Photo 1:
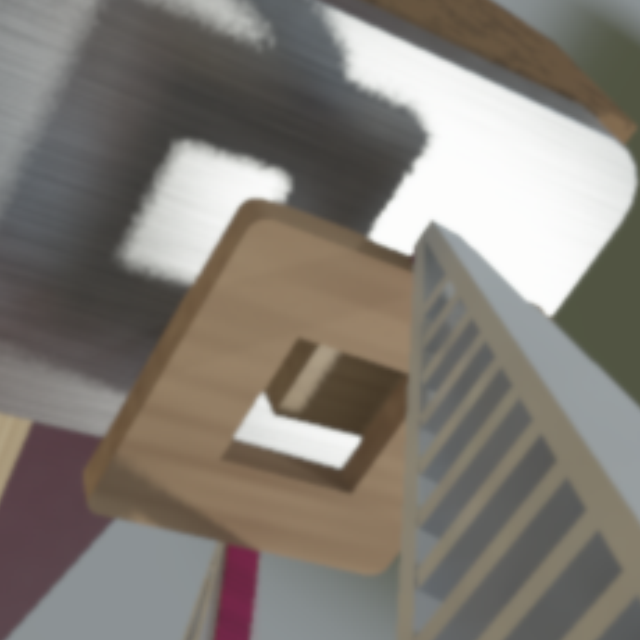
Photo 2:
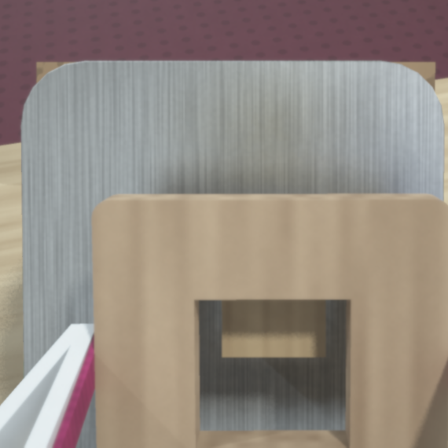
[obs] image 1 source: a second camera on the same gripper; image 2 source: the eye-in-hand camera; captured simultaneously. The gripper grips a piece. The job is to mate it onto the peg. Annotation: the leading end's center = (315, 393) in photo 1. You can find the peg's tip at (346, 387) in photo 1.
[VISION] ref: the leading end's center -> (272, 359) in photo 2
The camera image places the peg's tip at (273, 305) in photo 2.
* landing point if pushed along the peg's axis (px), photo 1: (306, 375)
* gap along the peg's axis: 3.9 mm
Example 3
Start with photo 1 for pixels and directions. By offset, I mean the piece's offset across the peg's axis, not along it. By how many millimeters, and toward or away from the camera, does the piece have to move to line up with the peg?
5.3 mm away from the camera.
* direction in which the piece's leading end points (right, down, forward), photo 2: [-0.01, -0.08, 1.00]
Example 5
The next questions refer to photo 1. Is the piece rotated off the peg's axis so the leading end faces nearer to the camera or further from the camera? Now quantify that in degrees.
2 degrees further
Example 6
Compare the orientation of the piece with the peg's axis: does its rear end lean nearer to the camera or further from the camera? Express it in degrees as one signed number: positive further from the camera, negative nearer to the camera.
-2
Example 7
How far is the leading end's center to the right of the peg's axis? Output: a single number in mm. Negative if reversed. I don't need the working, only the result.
-4.1
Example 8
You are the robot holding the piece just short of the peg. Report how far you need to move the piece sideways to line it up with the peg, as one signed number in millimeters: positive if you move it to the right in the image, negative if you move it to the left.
+4.1 mm
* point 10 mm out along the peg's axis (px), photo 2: (273, 324)
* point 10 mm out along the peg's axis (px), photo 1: (370, 434)
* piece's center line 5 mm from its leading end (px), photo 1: (325, 417)
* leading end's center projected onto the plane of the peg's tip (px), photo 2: (272, 350)
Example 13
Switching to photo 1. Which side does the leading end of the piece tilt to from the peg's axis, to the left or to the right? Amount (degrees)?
2 degrees right
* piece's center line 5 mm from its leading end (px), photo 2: (272, 373)
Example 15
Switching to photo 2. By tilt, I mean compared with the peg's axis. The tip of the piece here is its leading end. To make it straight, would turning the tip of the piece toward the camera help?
No
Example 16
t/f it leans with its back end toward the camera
false
